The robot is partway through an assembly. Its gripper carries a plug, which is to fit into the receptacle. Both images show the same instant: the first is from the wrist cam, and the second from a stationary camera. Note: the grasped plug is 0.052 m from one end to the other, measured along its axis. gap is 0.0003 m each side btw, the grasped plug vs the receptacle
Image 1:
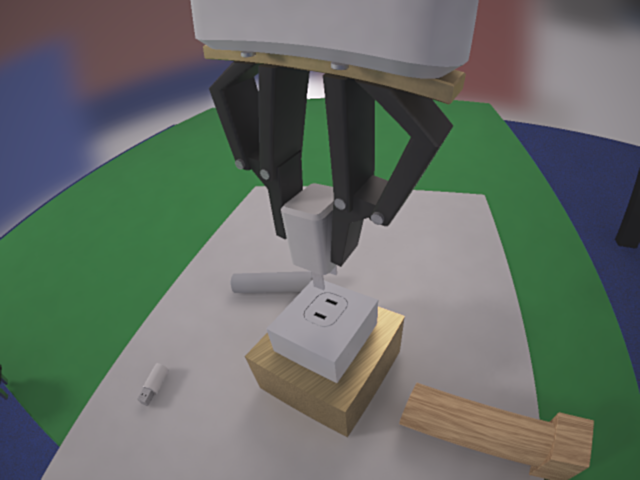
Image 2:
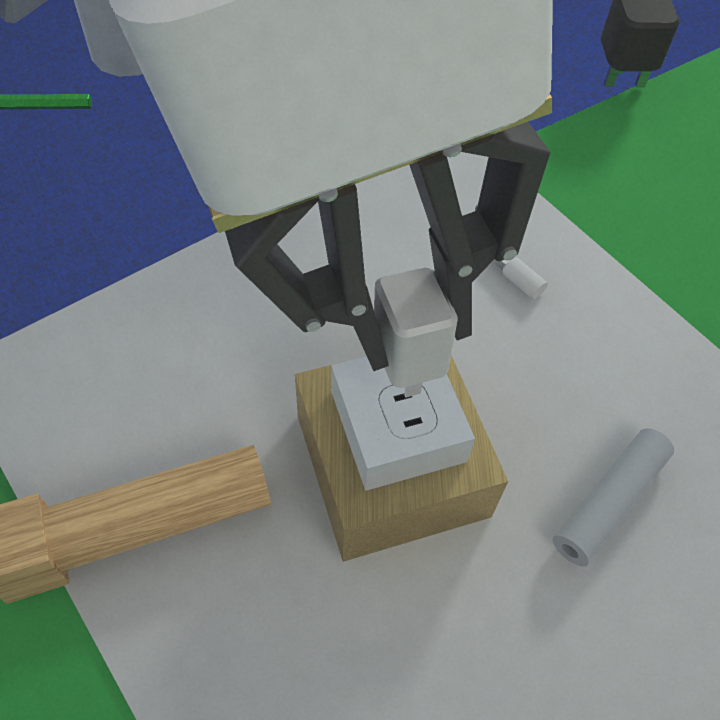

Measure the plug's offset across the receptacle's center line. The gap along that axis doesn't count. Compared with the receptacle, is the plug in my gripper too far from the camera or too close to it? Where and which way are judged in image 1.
It's too close to the camera.
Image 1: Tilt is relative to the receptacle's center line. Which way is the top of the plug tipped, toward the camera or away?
toward
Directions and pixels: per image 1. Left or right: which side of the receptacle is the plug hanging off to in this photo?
right
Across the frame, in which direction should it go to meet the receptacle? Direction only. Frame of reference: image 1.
left
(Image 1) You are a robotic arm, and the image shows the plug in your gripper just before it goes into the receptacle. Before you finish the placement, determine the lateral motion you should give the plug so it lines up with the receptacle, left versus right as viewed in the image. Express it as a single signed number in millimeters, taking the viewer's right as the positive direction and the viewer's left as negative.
-2.0 mm
